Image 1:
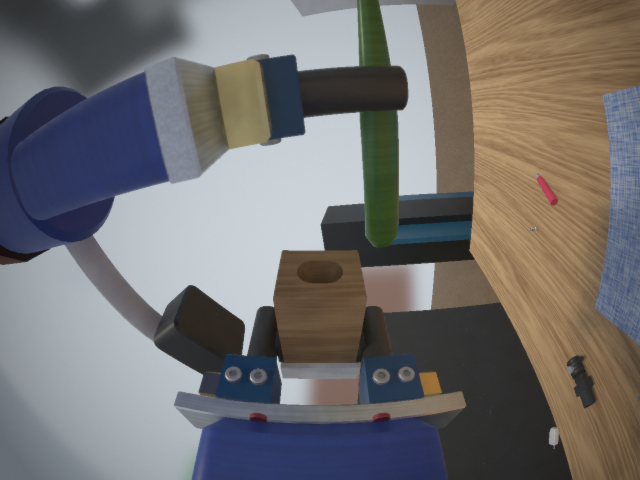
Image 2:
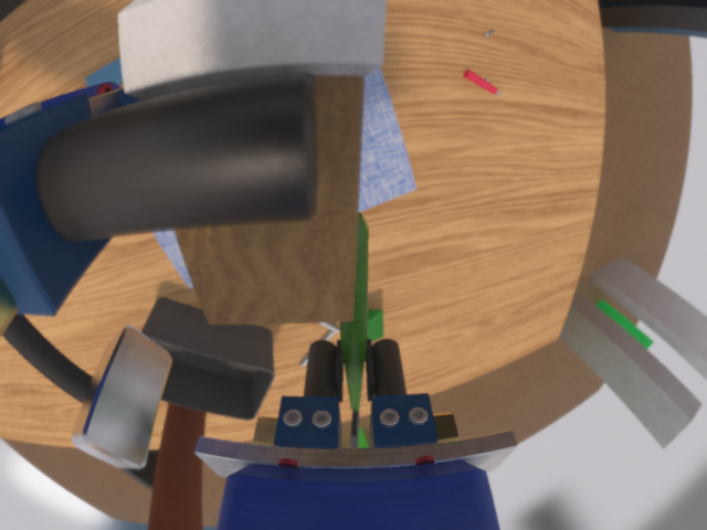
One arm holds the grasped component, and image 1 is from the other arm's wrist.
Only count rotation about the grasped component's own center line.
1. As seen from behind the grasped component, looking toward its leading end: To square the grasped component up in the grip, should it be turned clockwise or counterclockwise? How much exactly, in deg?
Clockwise, 4°
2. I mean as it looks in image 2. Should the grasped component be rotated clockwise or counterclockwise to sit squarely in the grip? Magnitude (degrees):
Counterclockwise, 4°
